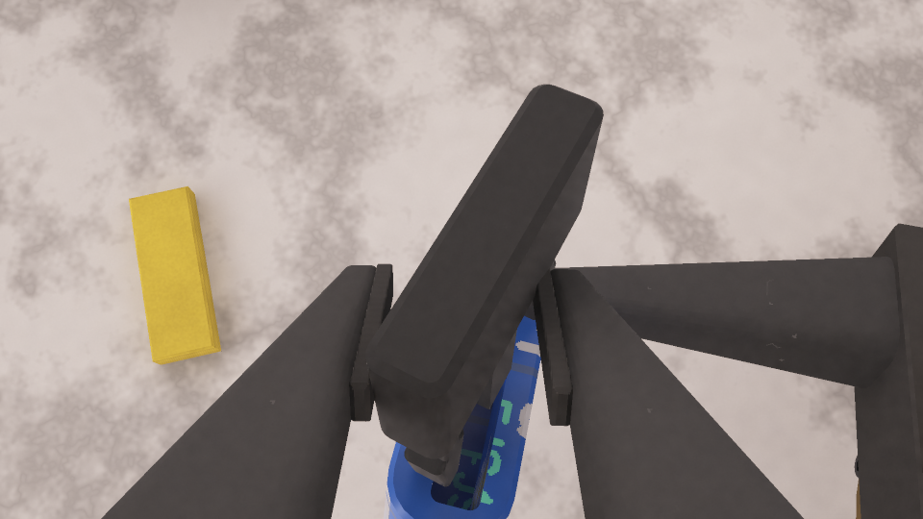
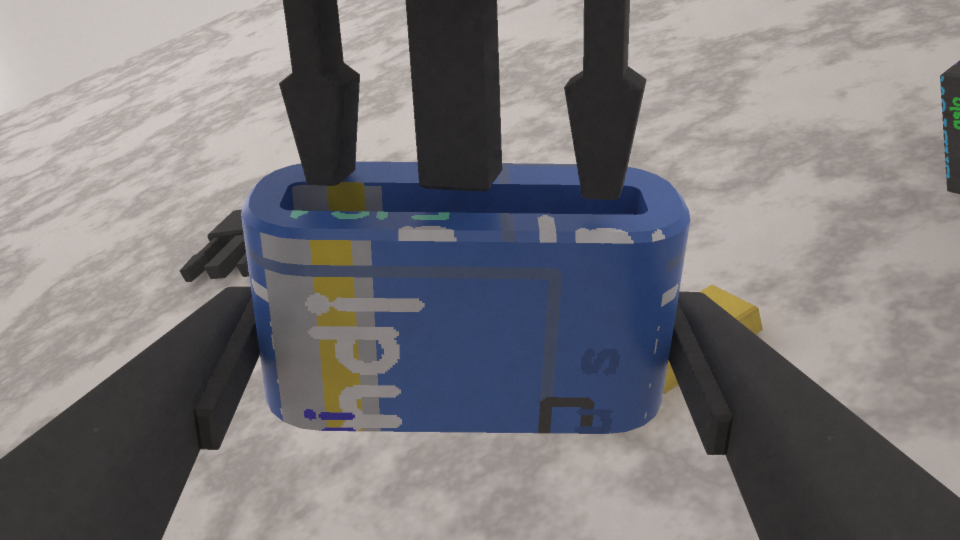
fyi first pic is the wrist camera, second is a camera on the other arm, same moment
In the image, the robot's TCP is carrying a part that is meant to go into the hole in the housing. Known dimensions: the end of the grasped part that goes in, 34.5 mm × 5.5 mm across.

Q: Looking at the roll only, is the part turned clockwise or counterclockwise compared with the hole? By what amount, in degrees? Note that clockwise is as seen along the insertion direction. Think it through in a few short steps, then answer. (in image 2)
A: Across its leading end, its midline runs from (315, 175) to (621, 190)
Matched to the hole, that would run from (303, 189) to (620, 175)
So it's rolled about 15° clockwise
Answer: clockwise, 15°
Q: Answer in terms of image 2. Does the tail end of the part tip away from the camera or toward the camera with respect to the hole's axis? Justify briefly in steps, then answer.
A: Leading end at (461, 182)
10 mm back along its center line: (456, 80)
If it were straight, that would be at (462, 82)
The difference has a component of 2.9 px away from the camera
At about 3.39 px/mm, that's 2.9 / 3.39 = 0.9 mm
Its tail end leans asin(0.9 / 10) = 5° that way, so its leading end points toward the camera
Answer: away
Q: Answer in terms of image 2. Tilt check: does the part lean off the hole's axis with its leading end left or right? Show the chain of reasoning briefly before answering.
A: Leading end at (461, 182)
10 mm back along its center line: (456, 80)
If it were straight, that would be at (462, 82)
The difference has a component of 6.3 px left
At about 10.82 px/mm, that's 6.3 / 10.82 = 0.6 mm
Its tail end leans asin(0.6 / 10) = 3° that way, so its leading end points right
Answer: right
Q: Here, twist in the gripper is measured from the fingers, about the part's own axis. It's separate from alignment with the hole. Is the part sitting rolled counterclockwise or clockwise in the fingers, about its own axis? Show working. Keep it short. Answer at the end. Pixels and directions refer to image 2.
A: Across its leading end, its midline runs from (315, 175) to (621, 190)
Square in the fingers, that would run from (301, 200) to (612, 165)
So it's rolled about 27° clockwise
Answer: clockwise
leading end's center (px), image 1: (482, 381)
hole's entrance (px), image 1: (481, 384)
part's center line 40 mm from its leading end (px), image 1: (494, 225)
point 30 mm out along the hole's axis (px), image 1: (514, 273)
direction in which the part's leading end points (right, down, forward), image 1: [0.00, 0.52, 0.86]
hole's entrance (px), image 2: (464, 197)
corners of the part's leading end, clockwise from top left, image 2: (304, 184), (326, 167), (625, 180), (618, 200)
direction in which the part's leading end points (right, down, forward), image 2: [0.05, 0.91, 0.42]
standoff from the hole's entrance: 1.7 mm
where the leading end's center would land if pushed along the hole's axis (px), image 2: (461, 197)
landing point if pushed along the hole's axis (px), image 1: (481, 386)
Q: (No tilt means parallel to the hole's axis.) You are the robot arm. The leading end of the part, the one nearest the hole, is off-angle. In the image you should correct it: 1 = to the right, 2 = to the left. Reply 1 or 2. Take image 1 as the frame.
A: 2
